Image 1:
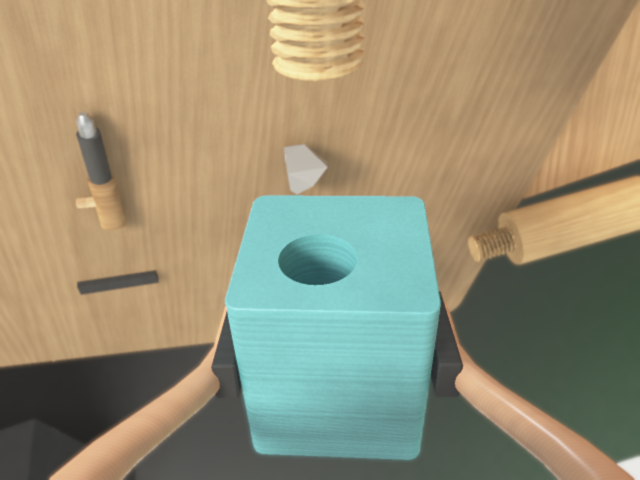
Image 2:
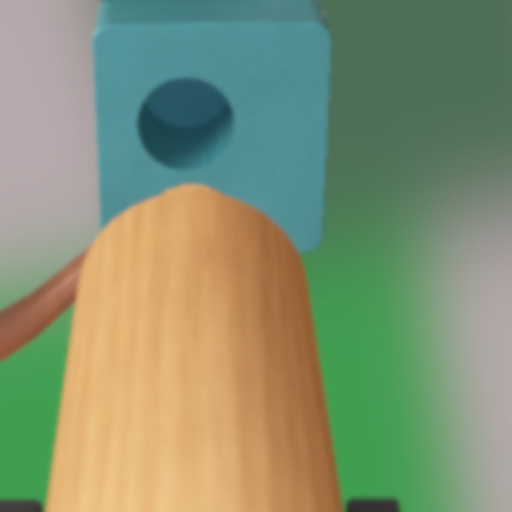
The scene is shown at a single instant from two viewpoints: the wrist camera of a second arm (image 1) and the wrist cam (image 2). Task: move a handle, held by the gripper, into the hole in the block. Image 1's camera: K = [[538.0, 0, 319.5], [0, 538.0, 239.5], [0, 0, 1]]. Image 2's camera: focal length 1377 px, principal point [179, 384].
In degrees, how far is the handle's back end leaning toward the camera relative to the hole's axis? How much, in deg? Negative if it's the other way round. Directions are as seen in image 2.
0
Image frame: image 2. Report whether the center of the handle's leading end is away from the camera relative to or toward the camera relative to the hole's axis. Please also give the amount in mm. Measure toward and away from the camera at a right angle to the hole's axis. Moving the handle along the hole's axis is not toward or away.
away, 1.6 mm
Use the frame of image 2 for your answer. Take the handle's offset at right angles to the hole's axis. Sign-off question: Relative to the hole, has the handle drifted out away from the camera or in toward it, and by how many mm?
Out away from the camera, 1.6 mm
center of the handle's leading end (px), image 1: [318, 65]
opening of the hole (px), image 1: [317, 258]
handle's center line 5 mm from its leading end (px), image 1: [317, 35]
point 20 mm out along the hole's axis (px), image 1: [314, 180]
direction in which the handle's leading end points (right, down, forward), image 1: [0.03, 0.79, 0.61]
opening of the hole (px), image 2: [186, 124]
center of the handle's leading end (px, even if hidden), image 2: [192, 230]
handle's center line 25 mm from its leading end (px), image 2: [192, 304]
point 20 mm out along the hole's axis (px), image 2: [185, 166]
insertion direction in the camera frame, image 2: [0.01, -0.51, 0.86]
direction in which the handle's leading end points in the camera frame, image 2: [0.01, -0.51, 0.86]
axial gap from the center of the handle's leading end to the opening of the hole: 42.7 mm
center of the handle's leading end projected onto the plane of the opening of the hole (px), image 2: [191, 133]
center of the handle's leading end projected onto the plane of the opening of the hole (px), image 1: [325, 255]
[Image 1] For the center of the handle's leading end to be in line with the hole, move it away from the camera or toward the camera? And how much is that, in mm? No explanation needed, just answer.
toward, 0.9 mm
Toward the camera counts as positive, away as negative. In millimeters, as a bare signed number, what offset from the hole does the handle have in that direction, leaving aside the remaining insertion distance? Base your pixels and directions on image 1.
-0.9
